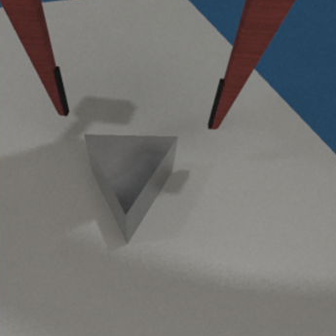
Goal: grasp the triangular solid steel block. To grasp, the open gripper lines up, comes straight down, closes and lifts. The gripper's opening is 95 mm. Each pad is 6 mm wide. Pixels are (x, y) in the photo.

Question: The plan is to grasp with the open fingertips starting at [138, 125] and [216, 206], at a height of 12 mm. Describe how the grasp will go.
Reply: It slips out of the fingers as they lift.
